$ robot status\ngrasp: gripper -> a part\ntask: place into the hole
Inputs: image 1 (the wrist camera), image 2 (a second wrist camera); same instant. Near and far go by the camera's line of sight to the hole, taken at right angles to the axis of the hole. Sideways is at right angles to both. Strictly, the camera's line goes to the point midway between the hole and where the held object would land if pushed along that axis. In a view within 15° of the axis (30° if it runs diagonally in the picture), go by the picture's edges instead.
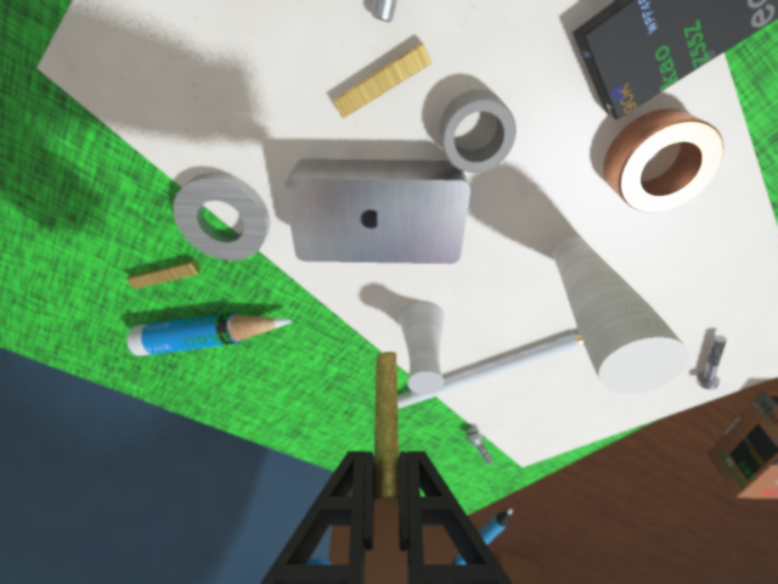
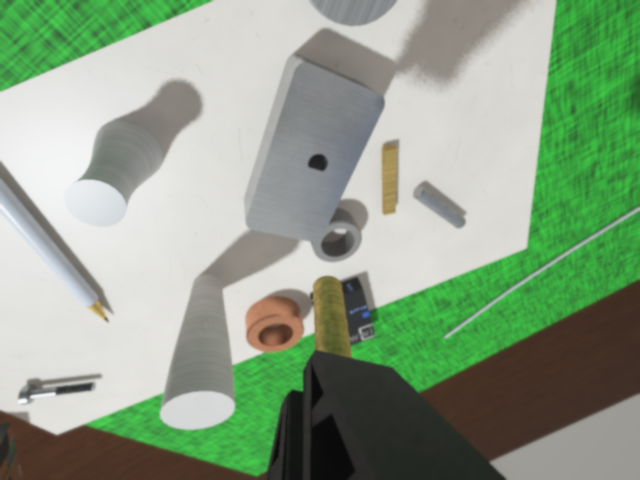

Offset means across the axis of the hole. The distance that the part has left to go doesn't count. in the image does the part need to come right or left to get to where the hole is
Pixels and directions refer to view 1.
left

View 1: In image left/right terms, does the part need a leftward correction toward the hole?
Yes

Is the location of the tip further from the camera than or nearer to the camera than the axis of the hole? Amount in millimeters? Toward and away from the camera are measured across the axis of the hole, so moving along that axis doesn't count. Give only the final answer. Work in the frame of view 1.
9.1 mm further

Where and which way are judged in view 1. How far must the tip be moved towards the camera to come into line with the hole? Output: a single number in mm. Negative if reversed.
9.1

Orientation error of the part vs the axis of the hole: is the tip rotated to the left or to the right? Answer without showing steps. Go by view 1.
Left

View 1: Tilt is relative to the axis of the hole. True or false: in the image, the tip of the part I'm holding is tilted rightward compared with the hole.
False

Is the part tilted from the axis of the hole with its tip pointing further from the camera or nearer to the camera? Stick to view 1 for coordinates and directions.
Nearer
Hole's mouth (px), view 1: [370, 219]
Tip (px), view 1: [389, 358]
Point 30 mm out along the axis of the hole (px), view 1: [365, 258]
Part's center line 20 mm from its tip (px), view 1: [389, 422]
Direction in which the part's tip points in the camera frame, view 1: [0.00, -0.75, 0.66]
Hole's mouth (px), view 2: [318, 163]
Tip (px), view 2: [327, 286]
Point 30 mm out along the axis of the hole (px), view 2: [335, 196]
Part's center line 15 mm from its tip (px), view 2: [331, 329]
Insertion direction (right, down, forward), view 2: [-0.21, -0.58, 0.78]
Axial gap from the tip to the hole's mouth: 68.7 mm
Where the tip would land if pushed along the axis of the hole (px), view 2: [289, 176]
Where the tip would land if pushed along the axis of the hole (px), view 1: [392, 239]

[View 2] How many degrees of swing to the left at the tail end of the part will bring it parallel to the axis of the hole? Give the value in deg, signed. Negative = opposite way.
-9

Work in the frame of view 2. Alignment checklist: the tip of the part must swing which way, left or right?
left
